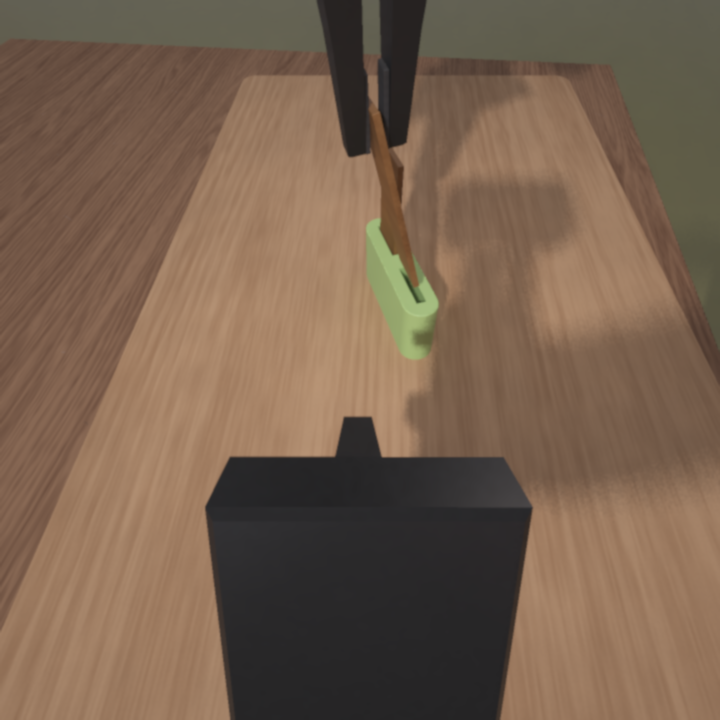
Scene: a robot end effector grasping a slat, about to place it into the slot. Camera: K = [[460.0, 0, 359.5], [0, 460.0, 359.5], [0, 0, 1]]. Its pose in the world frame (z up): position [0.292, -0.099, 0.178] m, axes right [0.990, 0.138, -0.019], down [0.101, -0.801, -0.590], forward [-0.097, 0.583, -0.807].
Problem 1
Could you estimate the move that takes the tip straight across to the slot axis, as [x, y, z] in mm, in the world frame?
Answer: [1.9, -0.8, 0.0]
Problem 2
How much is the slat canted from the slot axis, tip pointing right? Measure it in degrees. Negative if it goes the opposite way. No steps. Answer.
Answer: 14.0
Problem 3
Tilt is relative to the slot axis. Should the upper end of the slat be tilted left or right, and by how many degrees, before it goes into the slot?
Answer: Right, 14.0 degrees
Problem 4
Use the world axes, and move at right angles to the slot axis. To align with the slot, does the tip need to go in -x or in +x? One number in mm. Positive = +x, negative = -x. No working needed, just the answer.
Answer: 2
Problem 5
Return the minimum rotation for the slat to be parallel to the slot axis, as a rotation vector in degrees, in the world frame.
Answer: [-1, 14, 0]
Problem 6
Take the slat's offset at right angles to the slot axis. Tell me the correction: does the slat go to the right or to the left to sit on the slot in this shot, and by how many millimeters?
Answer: To the right, 2 millimeters
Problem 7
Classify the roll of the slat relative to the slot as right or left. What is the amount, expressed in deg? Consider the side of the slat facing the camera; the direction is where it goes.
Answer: Left, 1.9°
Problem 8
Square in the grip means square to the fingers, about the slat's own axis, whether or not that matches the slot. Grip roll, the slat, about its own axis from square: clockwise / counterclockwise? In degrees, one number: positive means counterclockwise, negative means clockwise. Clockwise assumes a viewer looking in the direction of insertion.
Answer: -1.8
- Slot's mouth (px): (412, 284)
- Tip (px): (409, 271)
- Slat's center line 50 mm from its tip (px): (383, 169)
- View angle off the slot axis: 45.7°
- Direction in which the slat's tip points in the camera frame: [0.26, 0.58, 0.77]
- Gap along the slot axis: 7 mm
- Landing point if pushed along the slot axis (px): (408, 283)
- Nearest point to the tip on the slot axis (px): (413, 273)
